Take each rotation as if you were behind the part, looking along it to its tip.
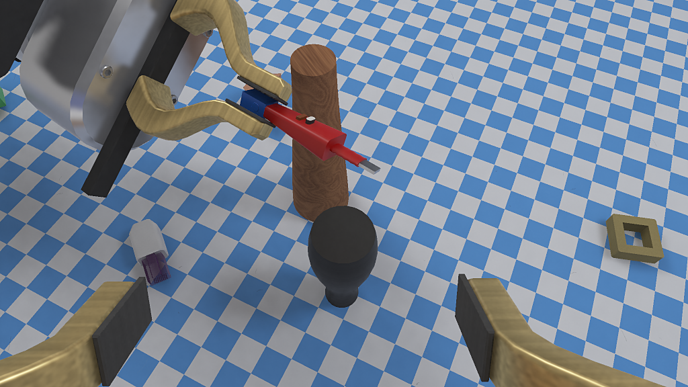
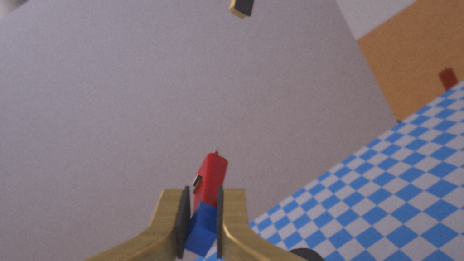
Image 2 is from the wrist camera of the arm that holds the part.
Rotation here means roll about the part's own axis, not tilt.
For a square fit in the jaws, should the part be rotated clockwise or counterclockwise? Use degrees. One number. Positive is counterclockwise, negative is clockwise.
+28
